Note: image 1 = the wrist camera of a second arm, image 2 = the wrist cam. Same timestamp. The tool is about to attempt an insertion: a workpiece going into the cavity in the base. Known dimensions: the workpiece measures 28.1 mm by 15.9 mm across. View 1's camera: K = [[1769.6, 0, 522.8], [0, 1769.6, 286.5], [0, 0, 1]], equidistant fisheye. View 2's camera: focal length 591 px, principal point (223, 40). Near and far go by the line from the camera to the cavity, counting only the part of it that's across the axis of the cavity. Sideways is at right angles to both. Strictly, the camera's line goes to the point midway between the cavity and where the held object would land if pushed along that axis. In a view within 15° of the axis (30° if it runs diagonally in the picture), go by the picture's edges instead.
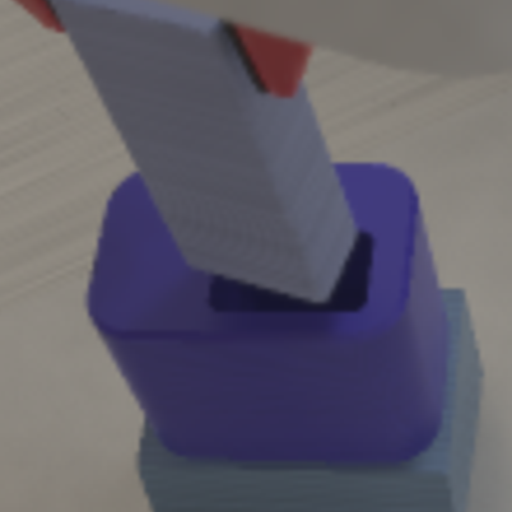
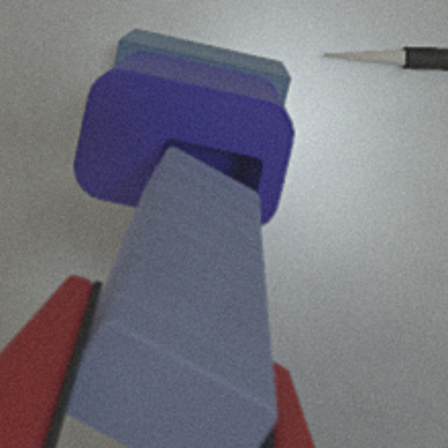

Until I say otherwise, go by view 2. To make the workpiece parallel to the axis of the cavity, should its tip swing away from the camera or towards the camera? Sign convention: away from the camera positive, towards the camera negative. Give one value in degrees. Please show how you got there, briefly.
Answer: If it were straight, the workpiece would be seen about 20° from end-on
It's seen about 23° from end-on
Its rear end leans 23 - 20 = 3° away from the camera, so its tip points towards the camera
Final answer: 3
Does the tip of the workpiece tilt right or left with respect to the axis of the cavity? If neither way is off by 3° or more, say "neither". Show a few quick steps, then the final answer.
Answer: Tip at (201, 193)
50 mm back along its center line: (184, 299)
If it were straight, that would be at (191, 287)
The difference has a component of 5.7 px left
At about 5.39 px/mm, that's 5.7 / 5.39 = 1.1 mm
Its rear end leans asin(1.1 / 50) = 1° that way, so its tip points right
Final answer: neither
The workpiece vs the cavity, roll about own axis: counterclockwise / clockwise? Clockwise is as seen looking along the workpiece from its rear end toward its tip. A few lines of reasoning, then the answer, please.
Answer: Across its tip, its midline runs from (157, 169) to (245, 218)
Matched to the cavity, that would run from (152, 182) to (250, 205)
So it's rolled about 17° clockwise
Final answer: clockwise
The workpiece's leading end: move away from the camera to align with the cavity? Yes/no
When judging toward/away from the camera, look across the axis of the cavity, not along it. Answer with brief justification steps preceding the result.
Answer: View 2: tip at (201, 193), cavity at (208, 176)
View 1: tip at (271, 247), cavity at (290, 271)
Let g be the gap along the axis, d the offset away from view 2's camera, and s the offset to the right in view 2
s ≈ -1.5 mm
In view 2 it looks 4.6 mm out along the axis: 0.31 g + 0.95 d + 0.01 s = 4.6
In view 1 it looks 5.1 mm out along the axis: 0.57 g - 0.79 d - 0.24 s = 5.1
Solving: g = 10.4 mm, d = 1.5 mm
Final answer: no
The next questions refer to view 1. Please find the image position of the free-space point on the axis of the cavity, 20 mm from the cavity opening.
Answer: (268, 209)
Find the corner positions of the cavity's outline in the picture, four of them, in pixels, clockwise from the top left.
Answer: (219, 231), (375, 231), (365, 312), (205, 311)
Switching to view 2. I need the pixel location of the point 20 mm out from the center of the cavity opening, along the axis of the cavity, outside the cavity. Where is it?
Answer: (206, 202)
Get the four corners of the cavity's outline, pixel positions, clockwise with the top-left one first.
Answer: (164, 136), (265, 159), (251, 216), (151, 194)
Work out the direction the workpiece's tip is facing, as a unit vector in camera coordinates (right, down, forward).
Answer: [0.03, -0.14, 0.99]
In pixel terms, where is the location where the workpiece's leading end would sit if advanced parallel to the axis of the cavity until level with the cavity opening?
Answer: (202, 181)
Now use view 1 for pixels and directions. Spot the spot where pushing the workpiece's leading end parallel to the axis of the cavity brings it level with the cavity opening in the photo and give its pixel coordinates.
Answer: (283, 278)
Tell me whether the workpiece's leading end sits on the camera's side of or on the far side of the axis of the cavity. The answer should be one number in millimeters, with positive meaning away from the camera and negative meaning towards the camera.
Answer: -1.0
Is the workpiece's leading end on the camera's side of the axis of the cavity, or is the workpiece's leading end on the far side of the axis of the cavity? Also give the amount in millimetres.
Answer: 1.0 mm to the camera's side
